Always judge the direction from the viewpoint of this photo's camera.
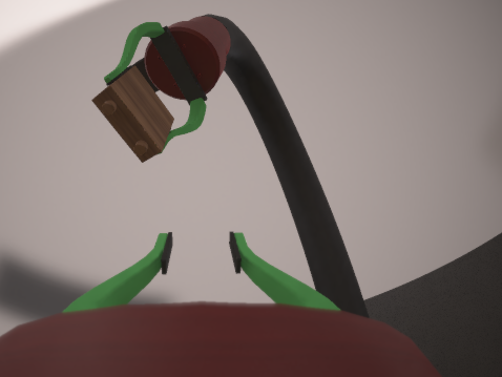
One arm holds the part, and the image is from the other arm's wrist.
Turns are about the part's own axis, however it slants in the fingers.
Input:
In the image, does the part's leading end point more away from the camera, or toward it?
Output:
Toward
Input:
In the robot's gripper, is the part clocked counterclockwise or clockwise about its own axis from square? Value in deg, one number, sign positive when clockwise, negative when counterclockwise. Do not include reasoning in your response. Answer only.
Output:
-6
